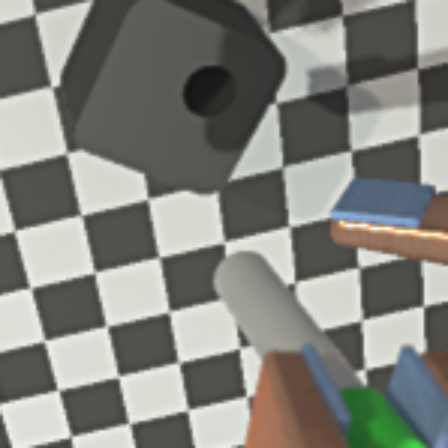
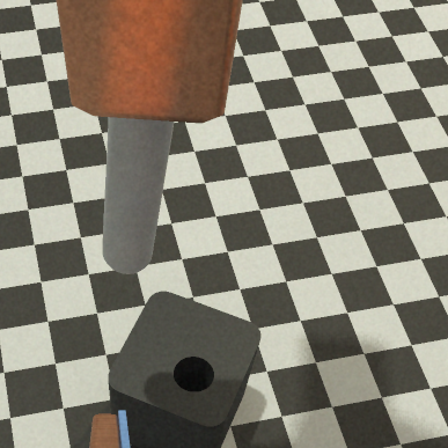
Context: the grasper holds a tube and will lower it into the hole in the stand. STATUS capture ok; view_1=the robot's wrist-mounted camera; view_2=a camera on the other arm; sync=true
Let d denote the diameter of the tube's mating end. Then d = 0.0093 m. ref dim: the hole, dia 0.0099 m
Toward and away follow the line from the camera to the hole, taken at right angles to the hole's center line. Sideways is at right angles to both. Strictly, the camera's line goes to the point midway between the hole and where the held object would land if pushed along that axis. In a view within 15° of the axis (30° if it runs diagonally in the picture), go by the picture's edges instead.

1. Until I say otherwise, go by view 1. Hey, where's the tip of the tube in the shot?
(240, 274)
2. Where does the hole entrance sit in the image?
(209, 91)
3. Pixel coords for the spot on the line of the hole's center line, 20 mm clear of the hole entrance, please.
(233, 134)
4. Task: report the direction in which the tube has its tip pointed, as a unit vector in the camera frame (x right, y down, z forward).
[-0.16, -0.50, 0.85]
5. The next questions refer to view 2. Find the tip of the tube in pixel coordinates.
(127, 255)
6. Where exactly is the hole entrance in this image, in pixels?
(193, 374)
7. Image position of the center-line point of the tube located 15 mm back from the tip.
(132, 198)
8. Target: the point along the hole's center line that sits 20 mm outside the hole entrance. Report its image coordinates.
(200, 326)
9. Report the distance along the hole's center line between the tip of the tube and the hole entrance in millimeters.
40.0 mm
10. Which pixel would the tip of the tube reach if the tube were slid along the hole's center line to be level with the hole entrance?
(130, 366)
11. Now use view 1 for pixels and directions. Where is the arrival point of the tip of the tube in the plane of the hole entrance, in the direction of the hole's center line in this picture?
(192, 170)
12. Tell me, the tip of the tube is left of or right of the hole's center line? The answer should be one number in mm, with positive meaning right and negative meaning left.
-9.1
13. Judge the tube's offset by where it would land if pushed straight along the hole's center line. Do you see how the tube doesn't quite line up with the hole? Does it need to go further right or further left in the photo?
It needs to go further right.
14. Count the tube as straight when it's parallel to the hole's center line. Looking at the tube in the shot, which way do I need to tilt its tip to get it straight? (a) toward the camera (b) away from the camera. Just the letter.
a
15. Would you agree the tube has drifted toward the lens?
No
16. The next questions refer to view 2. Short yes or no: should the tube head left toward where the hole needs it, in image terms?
No
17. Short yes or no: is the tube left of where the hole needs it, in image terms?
Yes
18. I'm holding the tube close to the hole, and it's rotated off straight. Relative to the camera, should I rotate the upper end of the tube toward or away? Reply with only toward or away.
away
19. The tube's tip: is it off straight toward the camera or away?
Away, by 3°.
